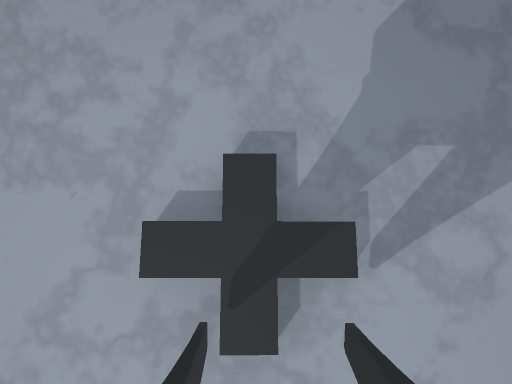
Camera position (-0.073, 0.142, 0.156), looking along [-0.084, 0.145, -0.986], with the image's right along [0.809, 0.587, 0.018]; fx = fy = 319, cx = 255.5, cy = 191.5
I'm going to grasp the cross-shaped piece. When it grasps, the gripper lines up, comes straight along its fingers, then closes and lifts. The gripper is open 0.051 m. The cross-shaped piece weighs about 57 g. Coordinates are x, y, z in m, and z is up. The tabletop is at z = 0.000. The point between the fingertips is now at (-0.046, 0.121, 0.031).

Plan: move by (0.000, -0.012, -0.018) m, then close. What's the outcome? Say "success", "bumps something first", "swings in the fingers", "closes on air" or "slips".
success

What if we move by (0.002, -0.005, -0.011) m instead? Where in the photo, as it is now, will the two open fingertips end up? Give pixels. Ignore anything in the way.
(206, 342) and (333, 342)

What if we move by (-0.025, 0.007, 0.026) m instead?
(143, 287) and (312, 289)
